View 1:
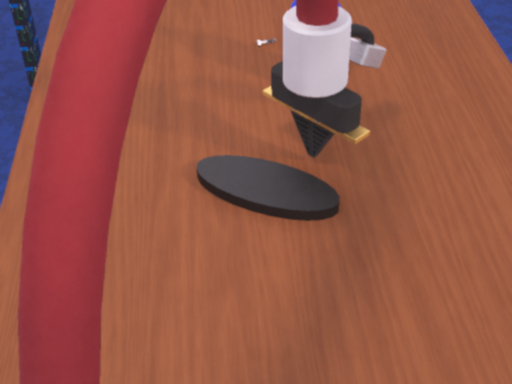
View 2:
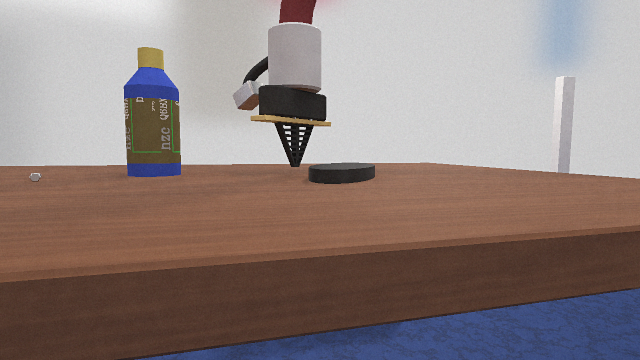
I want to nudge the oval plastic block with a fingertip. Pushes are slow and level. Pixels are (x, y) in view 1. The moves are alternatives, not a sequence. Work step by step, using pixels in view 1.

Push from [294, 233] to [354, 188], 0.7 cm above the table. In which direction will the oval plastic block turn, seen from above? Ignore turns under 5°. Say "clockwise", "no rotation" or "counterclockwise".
Center of mass: [266, 186]
Looking along the push, its line passes 7.1 cm right of the center of mass.
Pushing on the right turns it counterclockwise.
Answer: counterclockwise

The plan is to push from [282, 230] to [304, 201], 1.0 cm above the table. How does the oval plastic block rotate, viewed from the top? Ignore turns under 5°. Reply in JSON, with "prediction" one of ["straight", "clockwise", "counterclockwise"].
Center of mass: [266, 186]
Looking along the push, its line passes 4.8 cm right of the center of mass.
Pushing on the right turns it counterclockwise.
Answer: {"prediction": "counterclockwise"}

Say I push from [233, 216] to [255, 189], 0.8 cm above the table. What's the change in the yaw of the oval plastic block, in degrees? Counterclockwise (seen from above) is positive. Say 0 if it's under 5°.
Center of mass: [266, 186]
Looking along the push, its line passes 0.8 cm left of the center of mass.
Pushing on the left turns it clockwise.
Answer: -15

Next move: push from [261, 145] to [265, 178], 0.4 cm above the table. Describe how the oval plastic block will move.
Center of mass: [266, 186]
The line of the push goes through the center of mass.
That leaves almost no lever to turn it.
Answer: It slides along with almost no turn.

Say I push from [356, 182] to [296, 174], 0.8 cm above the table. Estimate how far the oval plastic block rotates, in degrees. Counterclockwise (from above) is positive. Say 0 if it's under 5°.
Center of mass: [266, 186]
Looking along the push, its line passes 2.6 cm right of the center of mass.
The fingertip meets that side 69° from head-on, so it slides along it, and the force ends up near the center of mass.
Answer: 0
